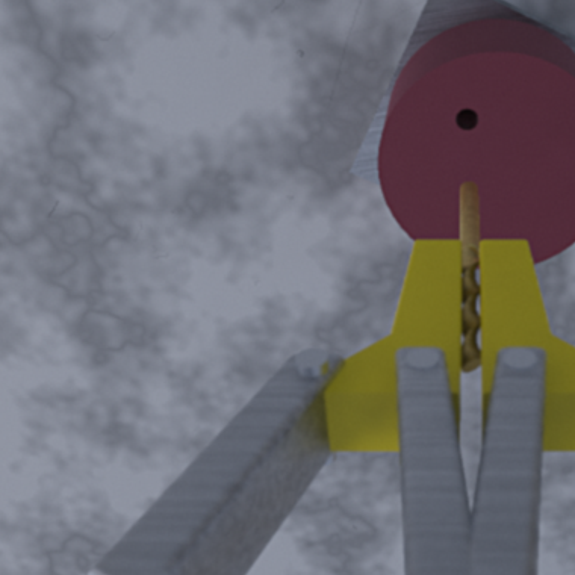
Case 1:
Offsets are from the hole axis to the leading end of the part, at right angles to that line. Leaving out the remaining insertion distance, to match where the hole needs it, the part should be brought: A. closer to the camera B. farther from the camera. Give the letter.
A

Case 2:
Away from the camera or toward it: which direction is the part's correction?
Toward the camera.

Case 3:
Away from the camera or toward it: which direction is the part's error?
Away from the camera.
